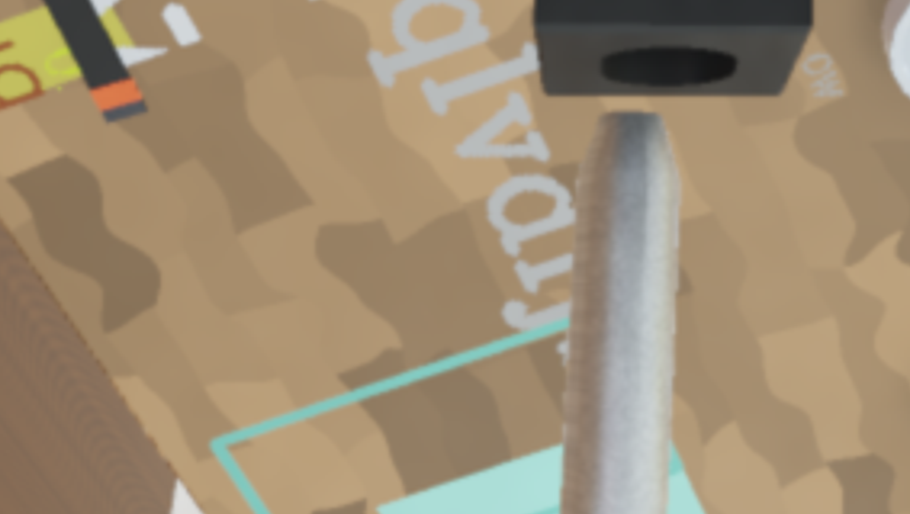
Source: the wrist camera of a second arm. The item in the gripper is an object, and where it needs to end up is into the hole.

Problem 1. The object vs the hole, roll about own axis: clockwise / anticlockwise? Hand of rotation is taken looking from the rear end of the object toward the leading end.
Clockwise

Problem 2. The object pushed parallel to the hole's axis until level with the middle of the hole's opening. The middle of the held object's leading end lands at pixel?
[630, 72]

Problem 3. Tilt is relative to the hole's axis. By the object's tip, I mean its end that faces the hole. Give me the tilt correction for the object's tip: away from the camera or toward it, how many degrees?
Away from the camera, 4°

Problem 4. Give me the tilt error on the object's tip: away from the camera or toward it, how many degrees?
Toward the camera, 4°

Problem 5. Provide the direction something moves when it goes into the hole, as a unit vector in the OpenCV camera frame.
[-0.01, -0.95, 0.31]

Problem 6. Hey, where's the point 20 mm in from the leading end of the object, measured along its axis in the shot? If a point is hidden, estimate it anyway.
[615, 453]

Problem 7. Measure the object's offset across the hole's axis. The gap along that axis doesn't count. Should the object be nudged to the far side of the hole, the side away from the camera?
No

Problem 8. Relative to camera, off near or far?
Far

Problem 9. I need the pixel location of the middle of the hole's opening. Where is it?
[668, 67]

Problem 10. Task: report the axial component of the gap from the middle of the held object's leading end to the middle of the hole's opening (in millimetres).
2.7 mm

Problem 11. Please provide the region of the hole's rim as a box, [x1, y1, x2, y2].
[599, 46, 737, 86]

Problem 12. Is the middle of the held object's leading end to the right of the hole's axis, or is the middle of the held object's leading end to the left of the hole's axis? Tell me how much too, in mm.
Left, 2.3 mm

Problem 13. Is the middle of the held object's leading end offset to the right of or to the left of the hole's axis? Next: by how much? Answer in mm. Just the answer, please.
Left, 2.3 mm

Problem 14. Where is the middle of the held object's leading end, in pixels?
[630, 115]

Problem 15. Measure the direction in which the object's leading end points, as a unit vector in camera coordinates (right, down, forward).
[0.04, -0.97, 0.24]
